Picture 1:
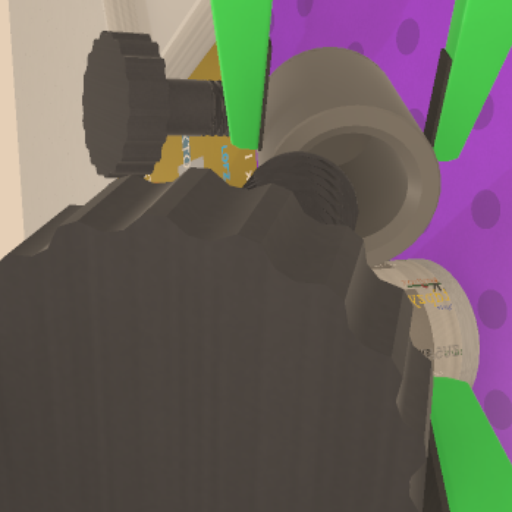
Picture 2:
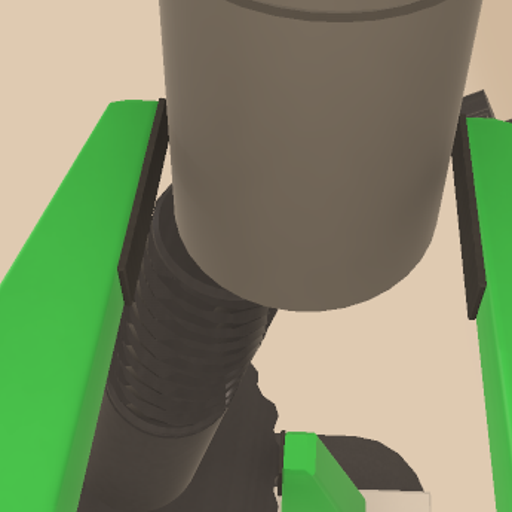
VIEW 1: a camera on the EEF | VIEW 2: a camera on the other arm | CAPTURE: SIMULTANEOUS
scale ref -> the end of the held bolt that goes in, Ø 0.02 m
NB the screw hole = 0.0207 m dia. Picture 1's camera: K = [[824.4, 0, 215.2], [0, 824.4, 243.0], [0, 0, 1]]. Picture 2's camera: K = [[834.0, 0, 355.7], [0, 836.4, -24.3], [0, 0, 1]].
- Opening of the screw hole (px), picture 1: (350, 192)
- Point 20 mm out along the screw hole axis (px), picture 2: (301, 294)
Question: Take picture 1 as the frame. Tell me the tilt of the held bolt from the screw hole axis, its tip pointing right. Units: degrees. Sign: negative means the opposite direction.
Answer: 13.8
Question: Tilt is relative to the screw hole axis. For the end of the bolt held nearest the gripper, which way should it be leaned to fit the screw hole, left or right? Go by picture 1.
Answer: right
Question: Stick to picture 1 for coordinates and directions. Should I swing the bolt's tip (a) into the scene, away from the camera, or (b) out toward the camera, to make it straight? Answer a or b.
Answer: b
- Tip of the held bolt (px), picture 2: (231, 226)
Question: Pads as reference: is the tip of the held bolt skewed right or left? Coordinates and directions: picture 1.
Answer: Right
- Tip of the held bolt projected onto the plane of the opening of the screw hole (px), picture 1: (298, 189)
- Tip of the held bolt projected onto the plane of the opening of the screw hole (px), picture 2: (230, 190)
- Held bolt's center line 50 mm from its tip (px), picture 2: (146, 430)
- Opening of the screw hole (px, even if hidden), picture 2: (307, 195)
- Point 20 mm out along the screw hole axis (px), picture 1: (368, 244)
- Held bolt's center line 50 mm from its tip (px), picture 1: (219, 355)
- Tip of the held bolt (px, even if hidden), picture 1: (301, 205)
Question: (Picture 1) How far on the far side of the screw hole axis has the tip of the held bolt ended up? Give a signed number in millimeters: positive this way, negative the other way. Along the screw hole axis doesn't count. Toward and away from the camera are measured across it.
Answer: -3.2
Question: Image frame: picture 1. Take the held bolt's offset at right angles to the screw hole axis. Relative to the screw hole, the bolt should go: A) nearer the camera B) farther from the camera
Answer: B
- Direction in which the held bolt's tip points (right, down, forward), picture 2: [0.34, -0.79, -0.51]
